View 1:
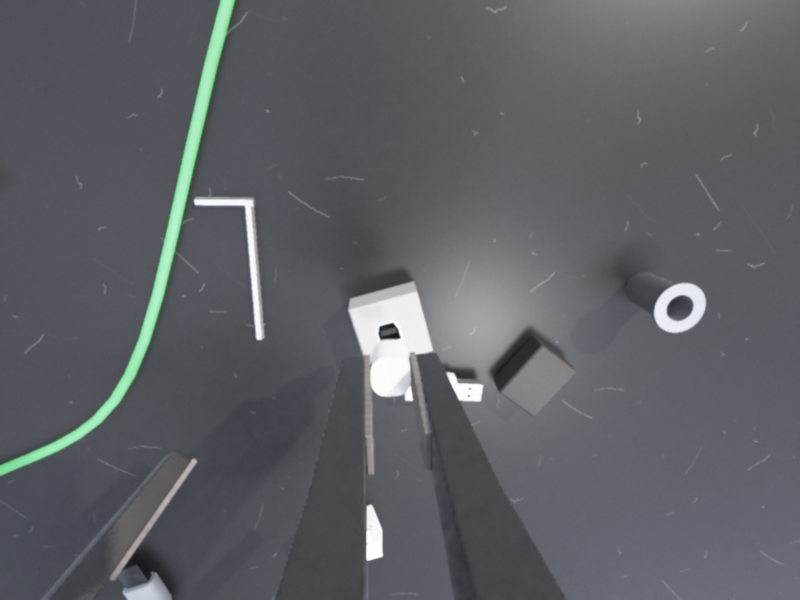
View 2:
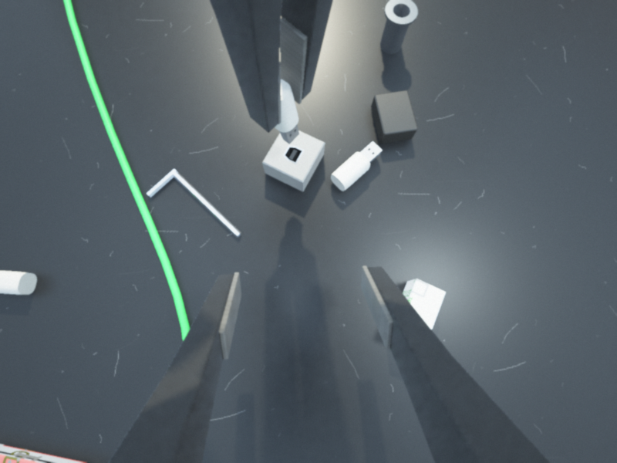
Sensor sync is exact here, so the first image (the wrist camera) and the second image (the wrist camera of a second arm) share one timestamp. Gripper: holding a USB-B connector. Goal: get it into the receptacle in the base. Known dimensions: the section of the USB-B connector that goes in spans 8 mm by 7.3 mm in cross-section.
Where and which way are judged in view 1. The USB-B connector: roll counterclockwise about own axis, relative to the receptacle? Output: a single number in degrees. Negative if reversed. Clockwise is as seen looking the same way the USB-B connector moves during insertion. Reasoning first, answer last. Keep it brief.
Across its tip, its midline runs from (378, 349) to (400, 348)
Matched to the receptacle, that would run from (379, 351) to (400, 345)
So it's rolled about 14° clockwise
Final answer: -14

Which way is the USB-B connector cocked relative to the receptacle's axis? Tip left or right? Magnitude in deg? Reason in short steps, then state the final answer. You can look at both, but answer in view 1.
Tip at (389, 348)
30 mm back along its center line: (390, 373)
If it were straight, that would be at (392, 388)
The difference has a component of 0.8 px left
At about 3.29 px/mm, that's 0.8 / 3.29 = 0.2 mm
Its tail end leans asin(0.2 / 30) = 0° that way
Final answer: 0°

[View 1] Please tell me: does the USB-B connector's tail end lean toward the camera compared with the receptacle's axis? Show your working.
If it were straight, the USB-B connector would be seen about 24° from end-on
It's seen about 14° from end-on
Its tail end leans 24 - 14 = 10° toward the camera, so its tip points away from the camera
Final answer: Yes

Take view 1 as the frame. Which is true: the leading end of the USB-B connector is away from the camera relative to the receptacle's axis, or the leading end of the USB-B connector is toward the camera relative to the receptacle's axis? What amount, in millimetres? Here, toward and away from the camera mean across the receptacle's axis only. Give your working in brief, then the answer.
View 1: tip at (389, 348), receptacle at (388, 332)
View 2: tip at (289, 136), receptacle at (293, 153)
Let g be the gap along the axis, d the offset away from view 1's camera, and s the offset to the right in view 1
s ≈ -0.1 mm
In view 1 it looks 5.8 mm out along the axis: 0.37 g + 0.93 d = 5.8
In view 2 it looks 9.3 mm out along the axis: 0.45 g - 0.61 d + 0.65 s = 9.3
Solving: g = 19.0 mm, d = -1.3 mm
Final answer: Toward, 1.3 mm
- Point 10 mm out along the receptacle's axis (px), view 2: (292, 145)
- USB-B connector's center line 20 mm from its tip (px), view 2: (282, 110)
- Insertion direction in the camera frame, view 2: [-0.01, 0.24, 0.97]
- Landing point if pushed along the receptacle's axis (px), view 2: (291, 152)
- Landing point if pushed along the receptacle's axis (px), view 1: (388, 329)

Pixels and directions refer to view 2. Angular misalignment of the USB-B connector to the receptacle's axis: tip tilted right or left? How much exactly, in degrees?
Right, 7°

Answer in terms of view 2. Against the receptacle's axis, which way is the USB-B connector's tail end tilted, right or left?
Left
